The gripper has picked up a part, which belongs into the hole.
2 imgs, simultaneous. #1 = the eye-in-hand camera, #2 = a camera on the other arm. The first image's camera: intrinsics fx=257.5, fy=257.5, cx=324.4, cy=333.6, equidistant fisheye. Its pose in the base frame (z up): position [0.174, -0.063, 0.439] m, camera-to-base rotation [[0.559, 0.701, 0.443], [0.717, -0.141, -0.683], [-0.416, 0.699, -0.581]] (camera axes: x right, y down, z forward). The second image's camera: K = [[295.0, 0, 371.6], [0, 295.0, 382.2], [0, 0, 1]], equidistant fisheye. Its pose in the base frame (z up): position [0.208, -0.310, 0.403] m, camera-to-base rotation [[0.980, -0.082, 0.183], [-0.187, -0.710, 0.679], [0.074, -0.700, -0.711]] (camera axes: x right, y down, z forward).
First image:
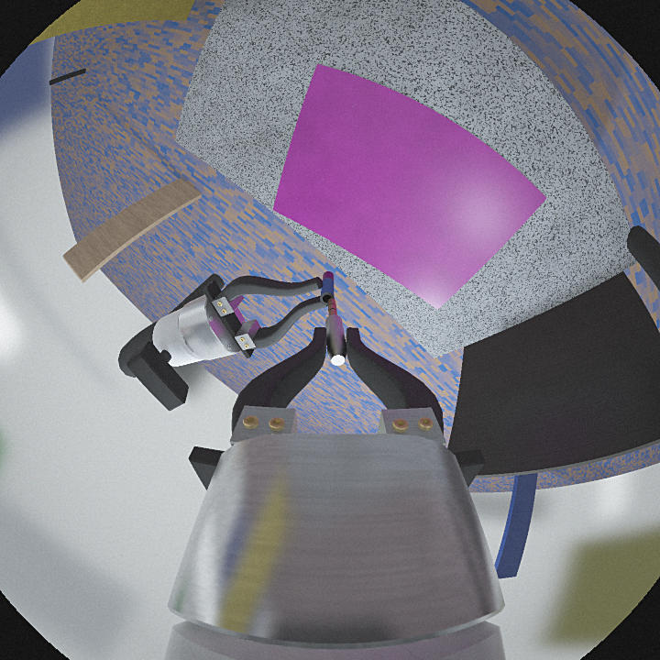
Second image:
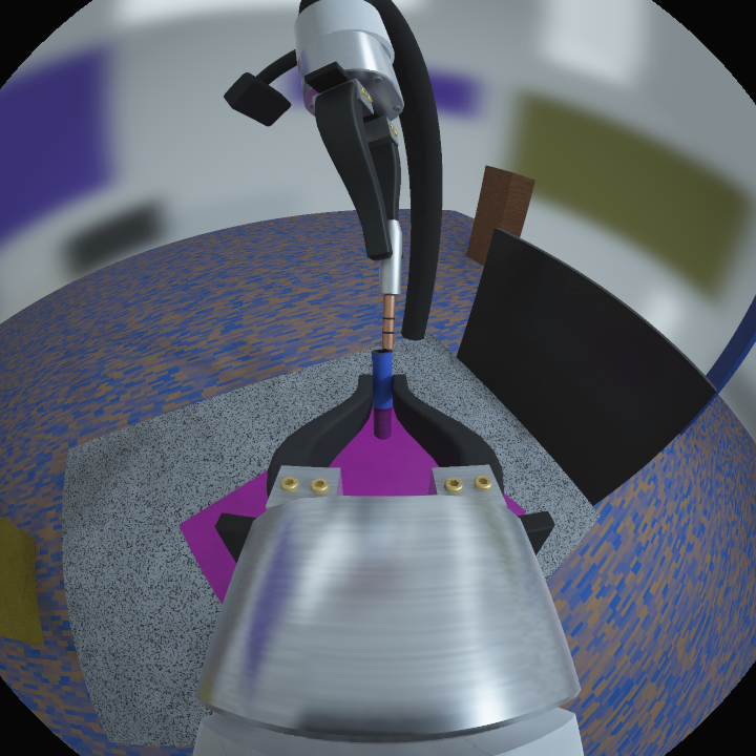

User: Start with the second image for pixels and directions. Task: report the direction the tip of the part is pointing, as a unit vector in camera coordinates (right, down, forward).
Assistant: [-0.03, 0.96, 0.27]

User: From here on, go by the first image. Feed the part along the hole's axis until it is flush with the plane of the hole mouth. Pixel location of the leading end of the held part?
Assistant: (331, 301)

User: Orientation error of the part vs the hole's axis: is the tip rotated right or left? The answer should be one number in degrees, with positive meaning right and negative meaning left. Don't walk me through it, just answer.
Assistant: -3.6

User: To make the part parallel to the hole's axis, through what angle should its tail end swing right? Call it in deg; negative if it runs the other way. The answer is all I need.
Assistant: -3.6

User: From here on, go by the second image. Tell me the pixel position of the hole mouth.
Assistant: (381, 351)

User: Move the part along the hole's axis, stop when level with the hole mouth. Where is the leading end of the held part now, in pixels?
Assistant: (387, 350)

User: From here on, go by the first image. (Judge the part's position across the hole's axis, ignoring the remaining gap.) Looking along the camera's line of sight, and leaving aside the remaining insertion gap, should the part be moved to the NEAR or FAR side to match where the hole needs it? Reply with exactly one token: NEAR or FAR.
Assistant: NEAR

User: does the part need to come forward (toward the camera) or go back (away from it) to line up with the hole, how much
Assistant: forward, 2 mm

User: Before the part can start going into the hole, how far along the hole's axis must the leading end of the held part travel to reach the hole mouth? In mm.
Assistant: 0 mm

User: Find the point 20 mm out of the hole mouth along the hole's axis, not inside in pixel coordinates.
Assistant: (326, 310)

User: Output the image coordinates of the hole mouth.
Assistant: (327, 298)

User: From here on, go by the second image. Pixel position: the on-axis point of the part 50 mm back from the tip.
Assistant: (390, 257)

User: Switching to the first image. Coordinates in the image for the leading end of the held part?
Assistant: (331, 301)

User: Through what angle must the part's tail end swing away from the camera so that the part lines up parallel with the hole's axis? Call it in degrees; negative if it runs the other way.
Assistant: -1.6

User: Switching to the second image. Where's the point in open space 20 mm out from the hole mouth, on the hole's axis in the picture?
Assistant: (381, 313)

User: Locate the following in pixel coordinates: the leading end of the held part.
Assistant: (387, 349)

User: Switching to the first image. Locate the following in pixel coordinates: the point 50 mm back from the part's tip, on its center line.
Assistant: (335, 339)
